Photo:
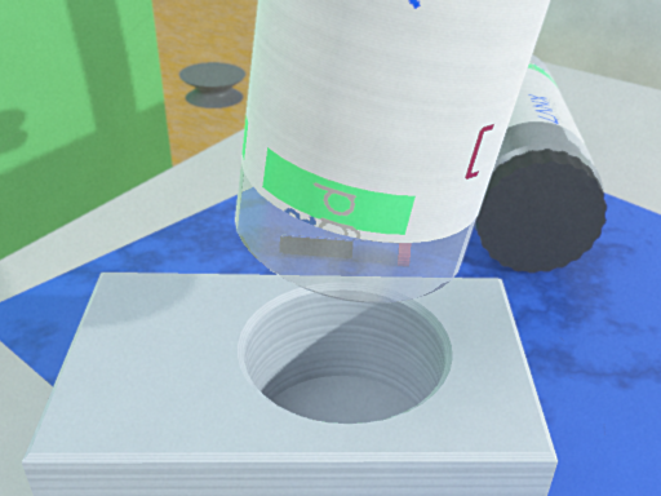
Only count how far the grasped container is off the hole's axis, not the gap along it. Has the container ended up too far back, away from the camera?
No
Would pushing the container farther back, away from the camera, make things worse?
No
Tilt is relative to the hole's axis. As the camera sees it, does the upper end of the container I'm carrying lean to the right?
Yes
